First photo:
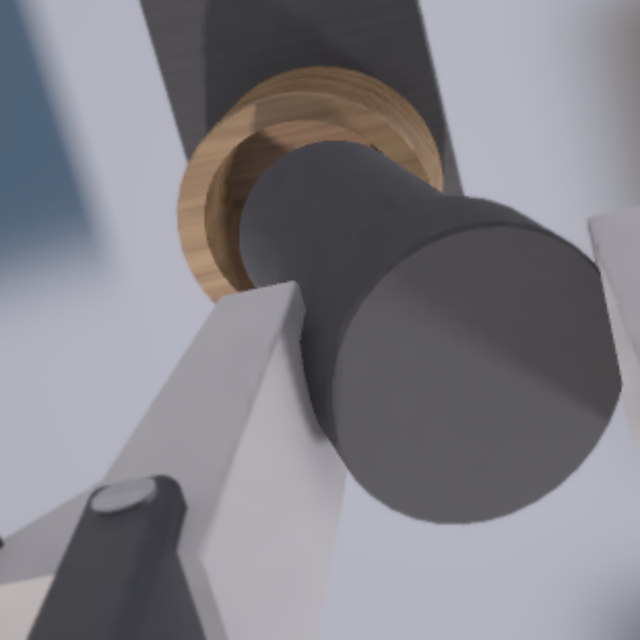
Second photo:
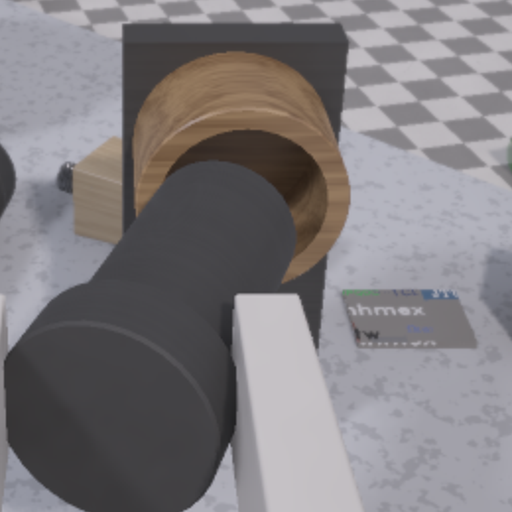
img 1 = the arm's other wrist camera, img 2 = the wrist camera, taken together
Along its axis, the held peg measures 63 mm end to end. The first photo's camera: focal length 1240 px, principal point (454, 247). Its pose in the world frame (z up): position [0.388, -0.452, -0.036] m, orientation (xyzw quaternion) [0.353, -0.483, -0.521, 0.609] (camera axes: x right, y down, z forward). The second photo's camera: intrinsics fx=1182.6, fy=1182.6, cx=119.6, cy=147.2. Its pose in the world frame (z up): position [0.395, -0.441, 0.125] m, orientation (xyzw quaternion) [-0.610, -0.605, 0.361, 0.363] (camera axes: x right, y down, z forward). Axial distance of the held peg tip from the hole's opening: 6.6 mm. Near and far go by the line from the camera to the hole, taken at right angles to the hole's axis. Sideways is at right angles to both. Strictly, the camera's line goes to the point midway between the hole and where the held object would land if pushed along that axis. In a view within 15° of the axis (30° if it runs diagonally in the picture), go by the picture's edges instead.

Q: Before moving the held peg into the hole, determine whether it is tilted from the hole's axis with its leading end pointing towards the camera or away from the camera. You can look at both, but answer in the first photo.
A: Away
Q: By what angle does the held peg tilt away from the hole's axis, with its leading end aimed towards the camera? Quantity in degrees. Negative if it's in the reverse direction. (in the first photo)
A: -9
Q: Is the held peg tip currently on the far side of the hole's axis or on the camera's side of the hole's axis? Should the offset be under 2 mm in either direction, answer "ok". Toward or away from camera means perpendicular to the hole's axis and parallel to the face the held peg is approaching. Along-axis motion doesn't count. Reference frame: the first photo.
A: Camera's side
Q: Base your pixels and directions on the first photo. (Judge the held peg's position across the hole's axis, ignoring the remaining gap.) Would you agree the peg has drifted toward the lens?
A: Yes
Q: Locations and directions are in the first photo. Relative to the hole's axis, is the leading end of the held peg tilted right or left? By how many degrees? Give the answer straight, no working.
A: 19° left
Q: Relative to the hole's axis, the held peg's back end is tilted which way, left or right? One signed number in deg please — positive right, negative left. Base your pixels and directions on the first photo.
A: 19
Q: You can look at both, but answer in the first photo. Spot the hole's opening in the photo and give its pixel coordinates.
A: (308, 223)
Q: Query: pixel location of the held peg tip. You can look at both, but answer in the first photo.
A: (328, 228)
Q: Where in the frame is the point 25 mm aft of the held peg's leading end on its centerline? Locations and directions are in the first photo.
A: (377, 276)
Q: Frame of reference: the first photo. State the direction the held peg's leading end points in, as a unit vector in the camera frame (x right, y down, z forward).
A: [-0.35, -0.26, 0.90]
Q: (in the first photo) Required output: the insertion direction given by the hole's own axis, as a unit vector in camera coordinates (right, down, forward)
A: [0.01, -0.29, 0.96]
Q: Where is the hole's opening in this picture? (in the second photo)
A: (242, 204)
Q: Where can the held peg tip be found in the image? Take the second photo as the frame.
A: (224, 224)
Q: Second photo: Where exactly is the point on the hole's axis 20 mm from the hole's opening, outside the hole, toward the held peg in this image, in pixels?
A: (254, 264)
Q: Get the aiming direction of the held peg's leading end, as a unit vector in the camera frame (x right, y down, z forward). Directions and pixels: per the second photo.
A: [0.34, -0.39, 0.85]
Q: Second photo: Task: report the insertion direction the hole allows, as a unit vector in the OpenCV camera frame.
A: [-0.01, -0.48, 0.88]
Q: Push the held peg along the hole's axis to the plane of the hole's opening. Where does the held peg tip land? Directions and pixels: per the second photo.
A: (221, 205)
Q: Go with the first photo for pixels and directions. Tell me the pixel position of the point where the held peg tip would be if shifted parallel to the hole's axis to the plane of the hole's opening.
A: (332, 216)
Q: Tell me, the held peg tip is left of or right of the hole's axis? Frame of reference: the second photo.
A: Left
